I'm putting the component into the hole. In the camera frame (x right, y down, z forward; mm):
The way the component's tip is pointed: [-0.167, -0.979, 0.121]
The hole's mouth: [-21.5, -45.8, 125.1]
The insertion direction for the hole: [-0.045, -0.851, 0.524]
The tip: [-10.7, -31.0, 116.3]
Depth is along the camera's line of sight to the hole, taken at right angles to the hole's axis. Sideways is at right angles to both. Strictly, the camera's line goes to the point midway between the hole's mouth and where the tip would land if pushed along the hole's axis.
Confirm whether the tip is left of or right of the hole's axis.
right

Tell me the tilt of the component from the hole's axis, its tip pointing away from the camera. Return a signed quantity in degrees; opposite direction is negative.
-23.3

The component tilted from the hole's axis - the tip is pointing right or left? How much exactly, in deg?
10.5 deg left
